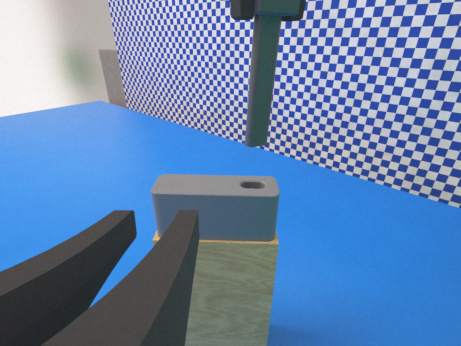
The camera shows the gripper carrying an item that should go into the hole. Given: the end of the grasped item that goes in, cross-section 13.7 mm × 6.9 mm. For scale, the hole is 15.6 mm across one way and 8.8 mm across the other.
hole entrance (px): (253, 184)
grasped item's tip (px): (255, 144)
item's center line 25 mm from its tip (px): (259, 100)
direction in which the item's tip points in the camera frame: [-0.04, 0.86, 0.50]
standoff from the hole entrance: 27.5 mm
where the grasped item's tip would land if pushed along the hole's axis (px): (253, 184)
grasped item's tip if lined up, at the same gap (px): (255, 143)
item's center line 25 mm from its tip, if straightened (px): (258, 100)
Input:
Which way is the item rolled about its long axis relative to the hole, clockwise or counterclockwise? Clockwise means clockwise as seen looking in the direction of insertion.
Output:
counterclockwise
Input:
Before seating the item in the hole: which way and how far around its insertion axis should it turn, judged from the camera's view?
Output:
clockwise 25°
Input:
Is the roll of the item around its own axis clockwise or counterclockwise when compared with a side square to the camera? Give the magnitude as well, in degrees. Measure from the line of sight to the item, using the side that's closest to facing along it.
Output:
30° counterclockwise
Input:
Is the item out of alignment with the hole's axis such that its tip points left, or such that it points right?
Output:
left
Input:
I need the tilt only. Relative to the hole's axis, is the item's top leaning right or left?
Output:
right
